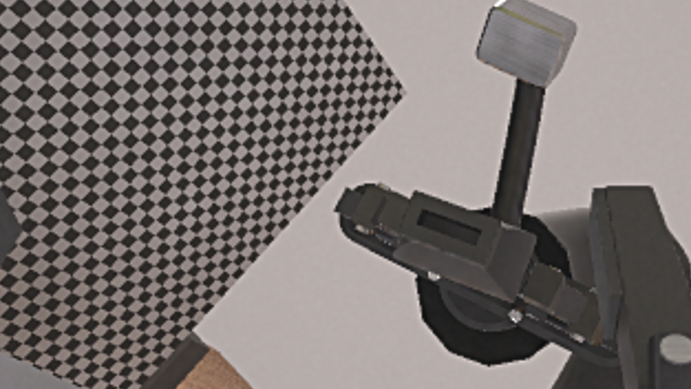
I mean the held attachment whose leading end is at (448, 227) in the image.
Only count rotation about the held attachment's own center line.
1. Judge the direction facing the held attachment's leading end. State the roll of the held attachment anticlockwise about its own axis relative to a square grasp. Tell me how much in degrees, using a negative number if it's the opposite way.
6.1
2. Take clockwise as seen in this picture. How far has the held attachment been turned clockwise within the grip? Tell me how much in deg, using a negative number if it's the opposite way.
-6.1
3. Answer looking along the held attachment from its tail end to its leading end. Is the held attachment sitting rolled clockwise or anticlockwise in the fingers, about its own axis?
Clockwise
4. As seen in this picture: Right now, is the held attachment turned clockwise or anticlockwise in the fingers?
Anticlockwise
